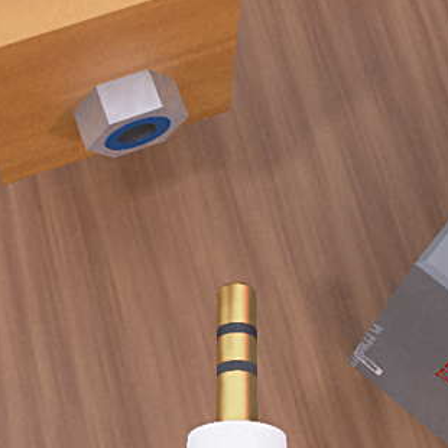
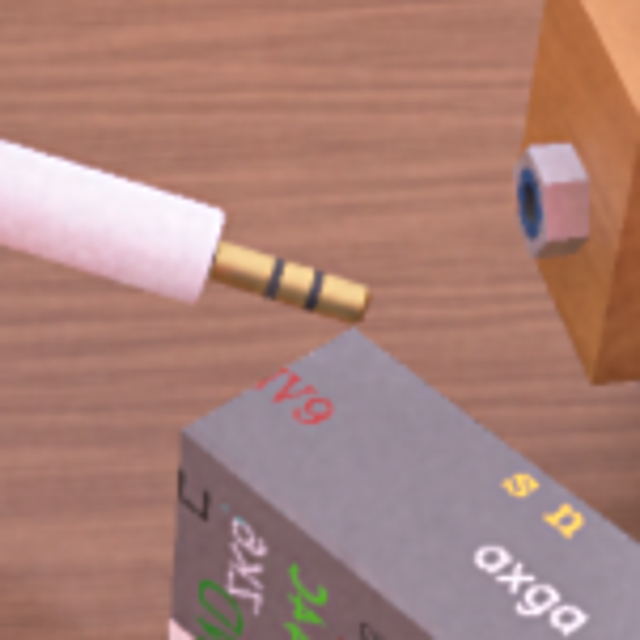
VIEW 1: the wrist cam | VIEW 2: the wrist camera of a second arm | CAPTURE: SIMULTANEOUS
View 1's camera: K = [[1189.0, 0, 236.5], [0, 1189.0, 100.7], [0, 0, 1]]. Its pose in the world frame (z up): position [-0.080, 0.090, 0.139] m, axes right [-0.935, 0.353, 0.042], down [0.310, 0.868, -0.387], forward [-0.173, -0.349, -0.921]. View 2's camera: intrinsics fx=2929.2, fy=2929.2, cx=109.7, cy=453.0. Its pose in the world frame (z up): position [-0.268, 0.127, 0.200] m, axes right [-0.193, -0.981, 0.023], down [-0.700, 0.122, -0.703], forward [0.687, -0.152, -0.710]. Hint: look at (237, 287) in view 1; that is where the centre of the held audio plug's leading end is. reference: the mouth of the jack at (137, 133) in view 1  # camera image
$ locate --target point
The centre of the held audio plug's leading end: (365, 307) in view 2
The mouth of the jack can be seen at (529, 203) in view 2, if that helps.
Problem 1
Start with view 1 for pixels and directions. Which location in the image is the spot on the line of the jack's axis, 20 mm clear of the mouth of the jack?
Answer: (215, 343)

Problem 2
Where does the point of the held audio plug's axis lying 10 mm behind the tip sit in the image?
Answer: (237, 393)

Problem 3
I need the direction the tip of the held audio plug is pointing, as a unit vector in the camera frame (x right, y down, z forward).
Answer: [0.00, -0.81, 0.59]

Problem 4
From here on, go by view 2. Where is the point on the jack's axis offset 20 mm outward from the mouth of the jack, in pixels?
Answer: (301, 229)

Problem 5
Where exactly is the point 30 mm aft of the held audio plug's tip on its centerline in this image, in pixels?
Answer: (26, 200)

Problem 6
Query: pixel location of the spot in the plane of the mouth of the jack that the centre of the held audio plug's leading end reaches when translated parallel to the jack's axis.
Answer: (535, 287)

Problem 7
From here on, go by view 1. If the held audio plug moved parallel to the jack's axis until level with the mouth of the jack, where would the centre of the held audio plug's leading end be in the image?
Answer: (181, 142)

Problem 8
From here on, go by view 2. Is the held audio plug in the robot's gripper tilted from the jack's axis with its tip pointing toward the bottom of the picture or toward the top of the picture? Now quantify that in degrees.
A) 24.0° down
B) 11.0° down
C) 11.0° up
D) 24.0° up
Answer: A

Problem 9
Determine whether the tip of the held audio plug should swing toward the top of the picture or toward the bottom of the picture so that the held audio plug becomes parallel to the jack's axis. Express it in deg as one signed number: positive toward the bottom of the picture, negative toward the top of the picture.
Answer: -24.0

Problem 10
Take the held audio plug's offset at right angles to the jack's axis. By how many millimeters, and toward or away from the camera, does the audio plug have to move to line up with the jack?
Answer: 1.0 mm toward the camera.

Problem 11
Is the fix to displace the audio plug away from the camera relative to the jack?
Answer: No

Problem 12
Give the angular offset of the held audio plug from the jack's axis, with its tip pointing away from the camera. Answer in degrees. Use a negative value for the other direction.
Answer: -6.5

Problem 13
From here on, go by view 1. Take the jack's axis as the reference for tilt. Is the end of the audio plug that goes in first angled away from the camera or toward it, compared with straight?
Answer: away
